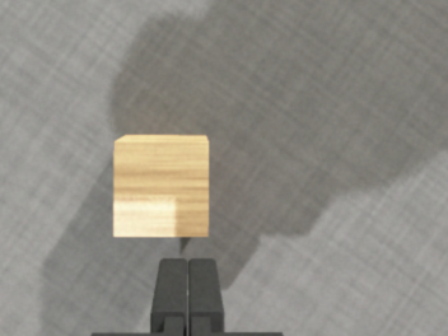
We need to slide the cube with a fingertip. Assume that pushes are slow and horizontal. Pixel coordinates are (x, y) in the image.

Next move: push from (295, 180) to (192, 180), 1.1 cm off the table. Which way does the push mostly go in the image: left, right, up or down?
left

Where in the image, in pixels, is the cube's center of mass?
(163, 181)

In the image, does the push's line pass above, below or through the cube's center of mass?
Through it

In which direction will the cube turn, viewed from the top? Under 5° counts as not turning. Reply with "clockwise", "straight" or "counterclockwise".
straight
